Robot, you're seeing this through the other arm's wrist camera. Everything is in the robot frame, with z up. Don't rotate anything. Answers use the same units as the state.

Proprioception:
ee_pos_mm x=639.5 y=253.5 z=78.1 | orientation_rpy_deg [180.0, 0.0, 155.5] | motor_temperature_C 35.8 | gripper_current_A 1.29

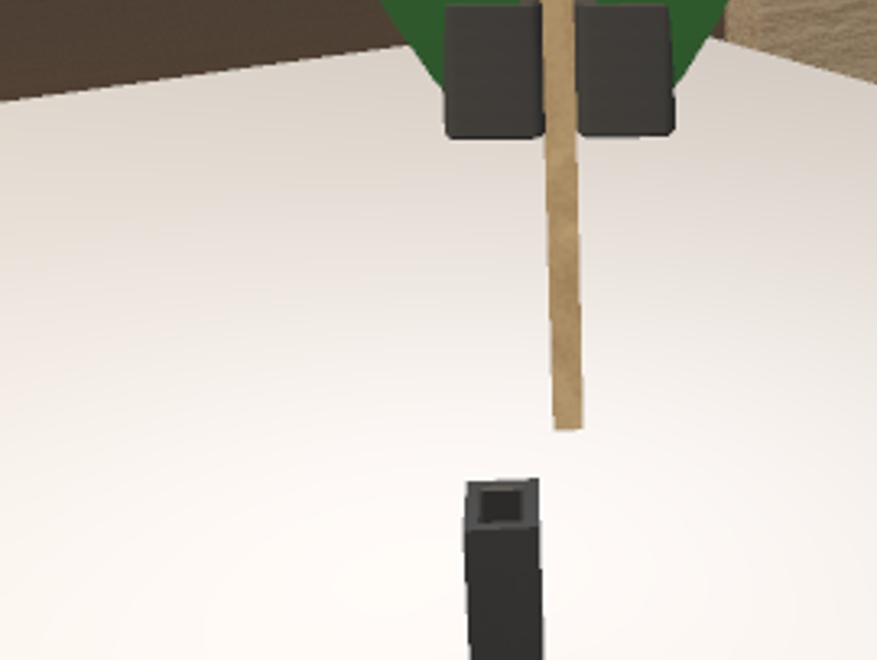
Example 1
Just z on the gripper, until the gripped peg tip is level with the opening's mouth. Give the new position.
x=639.5 y=253.5 z=71.1
